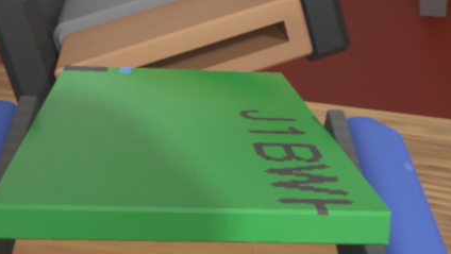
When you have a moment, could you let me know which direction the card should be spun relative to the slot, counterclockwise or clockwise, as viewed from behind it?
Counterclockwise
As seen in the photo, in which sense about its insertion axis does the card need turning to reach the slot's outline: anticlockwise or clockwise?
anticlockwise
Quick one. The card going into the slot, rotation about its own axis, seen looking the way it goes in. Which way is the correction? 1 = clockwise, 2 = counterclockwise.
2
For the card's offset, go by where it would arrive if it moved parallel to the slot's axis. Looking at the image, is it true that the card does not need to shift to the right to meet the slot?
No
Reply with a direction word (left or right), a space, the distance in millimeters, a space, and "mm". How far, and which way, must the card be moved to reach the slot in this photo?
right 2.0 mm
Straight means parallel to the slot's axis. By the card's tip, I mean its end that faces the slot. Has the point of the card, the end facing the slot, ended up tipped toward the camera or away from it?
Away from it
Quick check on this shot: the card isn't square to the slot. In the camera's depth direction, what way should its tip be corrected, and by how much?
Toward the camera, 6°
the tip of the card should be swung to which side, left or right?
left
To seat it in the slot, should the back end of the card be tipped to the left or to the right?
right
